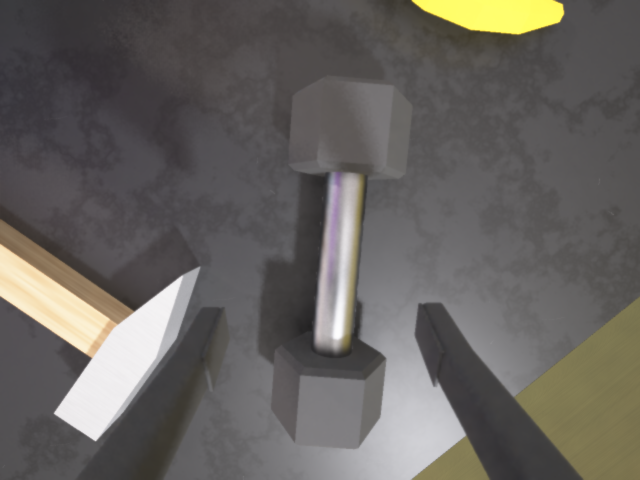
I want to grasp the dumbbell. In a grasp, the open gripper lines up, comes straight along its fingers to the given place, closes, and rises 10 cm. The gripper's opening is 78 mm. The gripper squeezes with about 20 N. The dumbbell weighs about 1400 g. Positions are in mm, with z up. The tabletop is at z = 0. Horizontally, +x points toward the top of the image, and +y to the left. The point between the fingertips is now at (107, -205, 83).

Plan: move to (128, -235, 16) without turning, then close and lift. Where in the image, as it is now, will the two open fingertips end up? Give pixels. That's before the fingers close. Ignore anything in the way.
(306, 252) and (436, 249)

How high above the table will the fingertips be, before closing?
16 mm

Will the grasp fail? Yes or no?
No

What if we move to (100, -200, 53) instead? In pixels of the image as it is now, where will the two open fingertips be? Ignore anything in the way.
(233, 317) and (389, 314)

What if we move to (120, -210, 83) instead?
(240, 293) and (430, 289)

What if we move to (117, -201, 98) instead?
(205, 310) and (417, 306)

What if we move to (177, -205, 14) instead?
(254, 169) and (387, 166)

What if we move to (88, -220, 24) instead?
(280, 320) and (413, 318)

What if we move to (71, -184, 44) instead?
(209, 364) and (356, 361)

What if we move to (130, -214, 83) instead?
(249, 269) and (440, 265)

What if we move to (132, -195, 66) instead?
(214, 257) and (386, 253)
